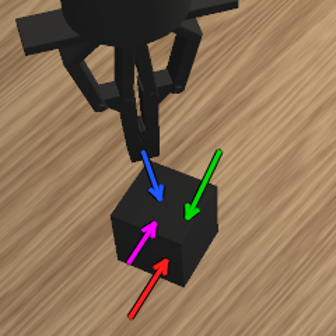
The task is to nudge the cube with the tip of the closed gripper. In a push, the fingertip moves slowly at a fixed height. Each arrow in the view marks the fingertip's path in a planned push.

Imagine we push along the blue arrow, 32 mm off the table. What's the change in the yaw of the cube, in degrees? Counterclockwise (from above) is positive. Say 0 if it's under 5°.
0
